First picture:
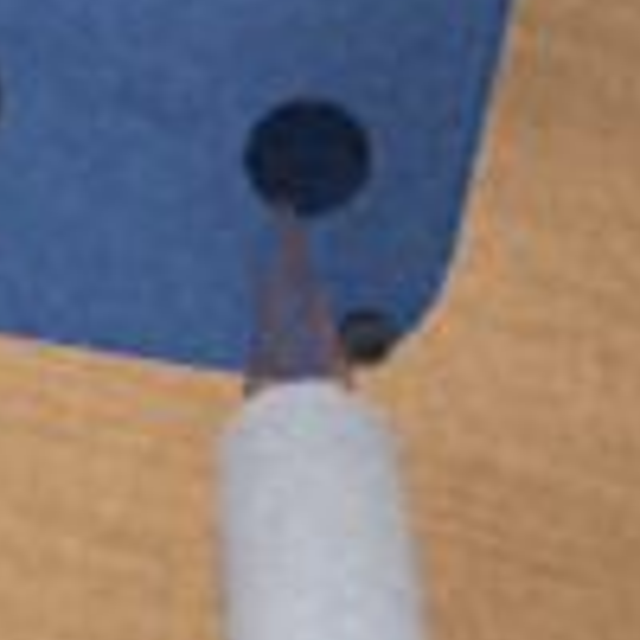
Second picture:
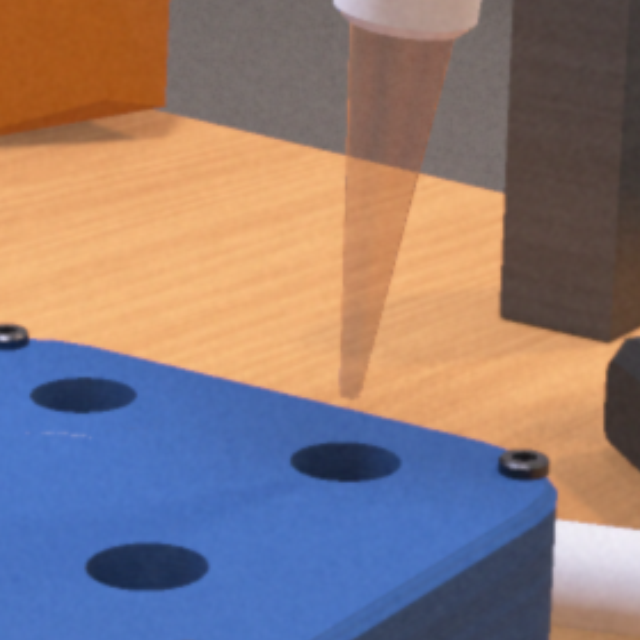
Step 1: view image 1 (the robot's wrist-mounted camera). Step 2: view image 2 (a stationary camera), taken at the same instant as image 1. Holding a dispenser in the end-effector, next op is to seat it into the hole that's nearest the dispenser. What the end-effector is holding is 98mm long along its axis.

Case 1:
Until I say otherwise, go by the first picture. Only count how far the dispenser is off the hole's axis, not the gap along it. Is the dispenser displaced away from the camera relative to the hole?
Yes
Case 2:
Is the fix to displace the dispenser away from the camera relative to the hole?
No
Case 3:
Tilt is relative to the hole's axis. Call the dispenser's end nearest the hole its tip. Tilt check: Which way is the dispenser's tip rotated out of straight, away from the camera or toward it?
The tip is rotated 6° toward the camera.
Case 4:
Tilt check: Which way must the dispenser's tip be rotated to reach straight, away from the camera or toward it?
The tip must be rotated 6° away from the camera.
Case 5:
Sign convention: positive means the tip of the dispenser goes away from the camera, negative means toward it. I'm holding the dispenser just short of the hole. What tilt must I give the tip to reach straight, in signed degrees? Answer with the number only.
6
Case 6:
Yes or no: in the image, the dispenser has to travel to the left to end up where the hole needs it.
No
